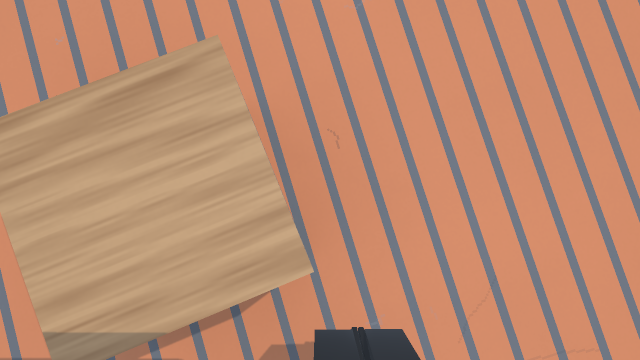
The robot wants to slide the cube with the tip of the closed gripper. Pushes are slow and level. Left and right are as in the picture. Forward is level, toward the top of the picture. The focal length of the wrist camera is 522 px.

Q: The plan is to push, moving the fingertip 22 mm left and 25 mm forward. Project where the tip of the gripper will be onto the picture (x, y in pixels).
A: [239, 213]

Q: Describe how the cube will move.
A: It slides, and turns counterclockwise by about 15° (seen from above).
